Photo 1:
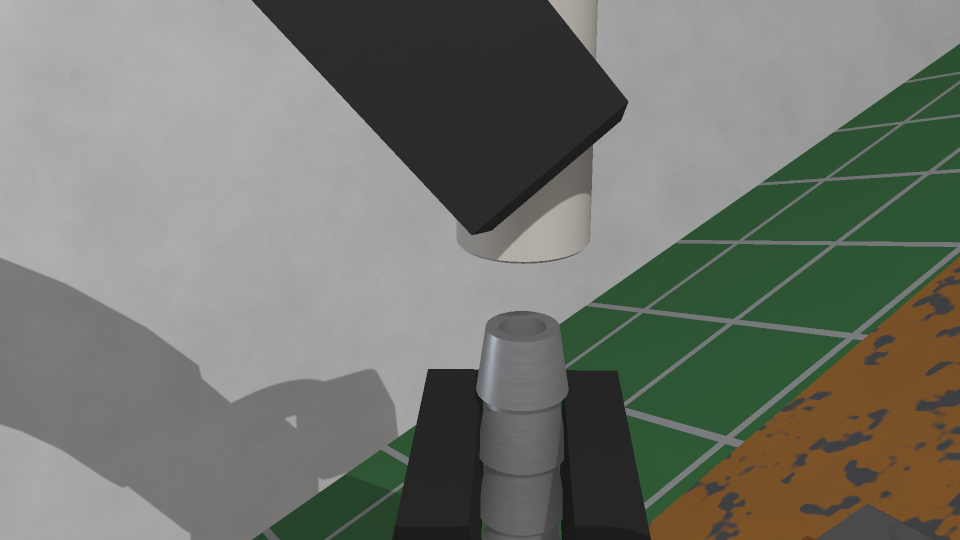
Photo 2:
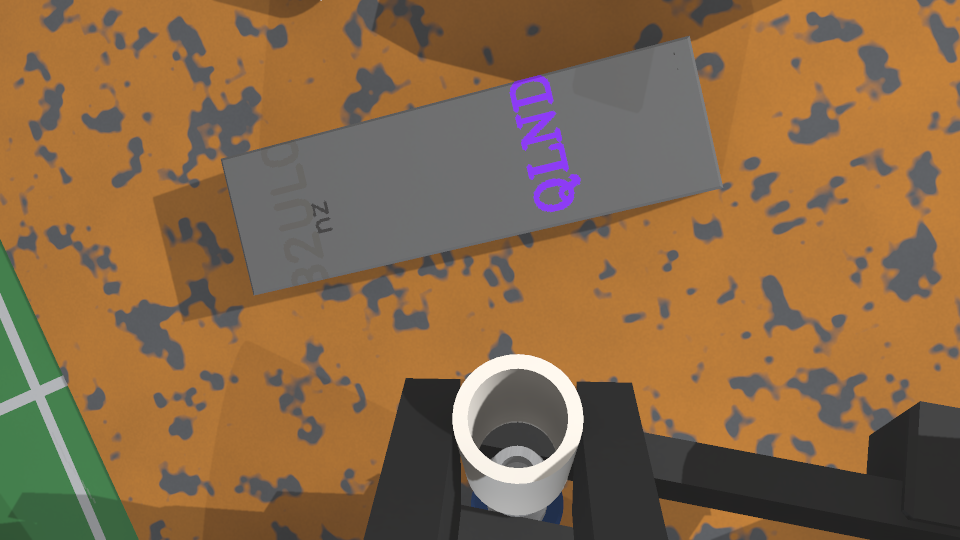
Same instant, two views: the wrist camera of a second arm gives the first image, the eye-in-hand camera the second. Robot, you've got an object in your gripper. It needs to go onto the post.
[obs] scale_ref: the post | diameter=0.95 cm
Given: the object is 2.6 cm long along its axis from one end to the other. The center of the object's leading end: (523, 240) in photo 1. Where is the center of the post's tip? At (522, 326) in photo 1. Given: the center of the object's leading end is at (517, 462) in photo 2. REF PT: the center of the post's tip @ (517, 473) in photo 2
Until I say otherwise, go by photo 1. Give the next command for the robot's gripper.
It's lined up and straight, so slide it straight on.
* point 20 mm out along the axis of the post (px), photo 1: (523, 131)
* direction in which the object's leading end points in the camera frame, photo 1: [0.01, 0.93, 0.37]
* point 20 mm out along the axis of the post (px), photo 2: (517, 446)
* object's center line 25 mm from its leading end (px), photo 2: (517, 420)
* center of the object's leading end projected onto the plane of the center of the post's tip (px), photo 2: (517, 473)
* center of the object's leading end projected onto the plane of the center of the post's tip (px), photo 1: (522, 326)

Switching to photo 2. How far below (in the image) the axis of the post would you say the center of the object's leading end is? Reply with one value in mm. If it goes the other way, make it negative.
0.0
